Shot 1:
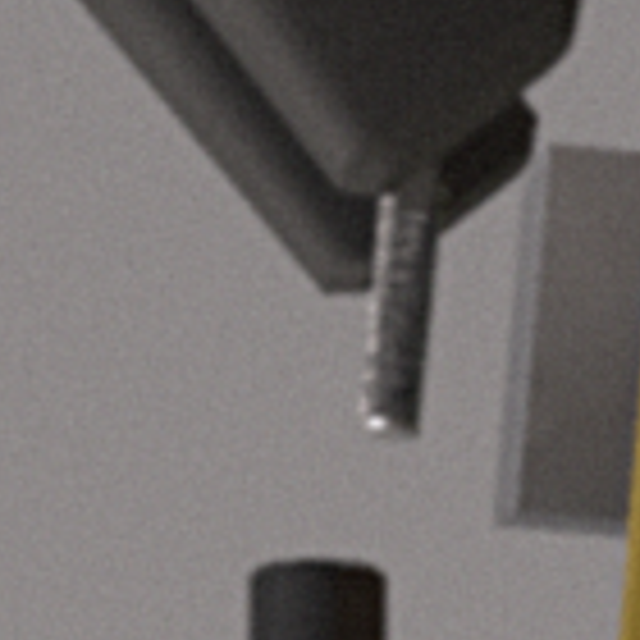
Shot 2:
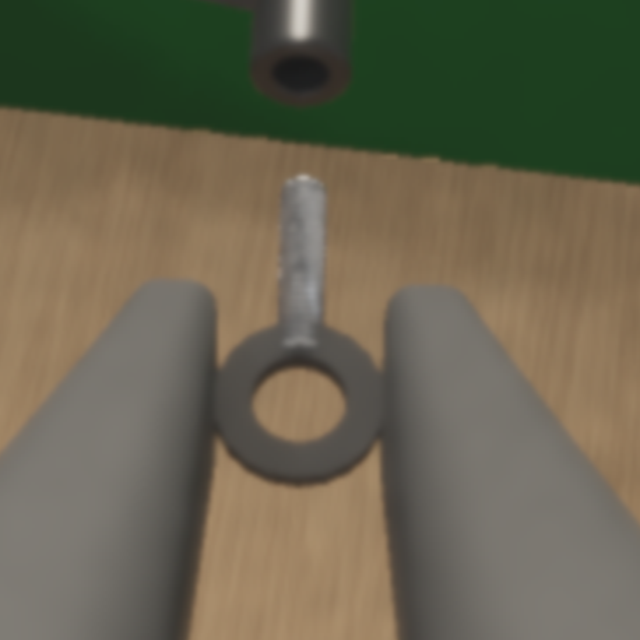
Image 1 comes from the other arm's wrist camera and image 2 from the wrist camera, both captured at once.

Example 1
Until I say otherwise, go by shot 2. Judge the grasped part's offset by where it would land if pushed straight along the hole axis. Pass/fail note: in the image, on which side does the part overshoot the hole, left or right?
Right

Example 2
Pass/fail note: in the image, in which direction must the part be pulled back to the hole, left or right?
Left

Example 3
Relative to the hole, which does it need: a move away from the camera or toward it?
toward

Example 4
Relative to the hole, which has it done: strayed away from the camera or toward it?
away

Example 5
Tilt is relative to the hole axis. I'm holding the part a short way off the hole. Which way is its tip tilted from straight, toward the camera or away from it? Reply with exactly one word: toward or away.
toward

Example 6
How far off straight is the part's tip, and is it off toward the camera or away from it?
6°, toward the camera
